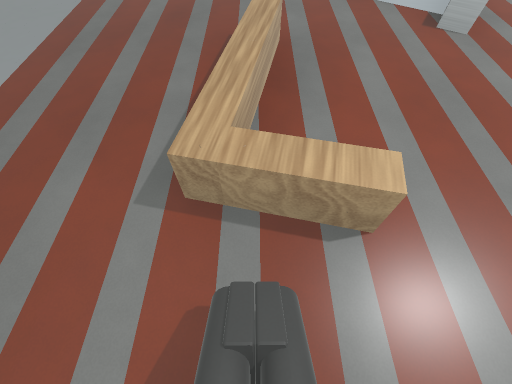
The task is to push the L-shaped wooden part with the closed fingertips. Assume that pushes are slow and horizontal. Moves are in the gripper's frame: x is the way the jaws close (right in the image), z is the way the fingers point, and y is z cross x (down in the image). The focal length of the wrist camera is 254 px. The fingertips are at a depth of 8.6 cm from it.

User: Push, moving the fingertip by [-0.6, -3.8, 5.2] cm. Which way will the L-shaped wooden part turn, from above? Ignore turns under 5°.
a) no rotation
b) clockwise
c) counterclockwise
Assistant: a

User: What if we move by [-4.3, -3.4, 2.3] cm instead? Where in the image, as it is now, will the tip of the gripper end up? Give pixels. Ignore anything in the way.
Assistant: [139, 192]

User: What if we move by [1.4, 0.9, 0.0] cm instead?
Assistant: [296, 330]

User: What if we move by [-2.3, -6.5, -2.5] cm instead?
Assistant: [110, 114]

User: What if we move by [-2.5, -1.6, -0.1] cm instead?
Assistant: [174, 273]
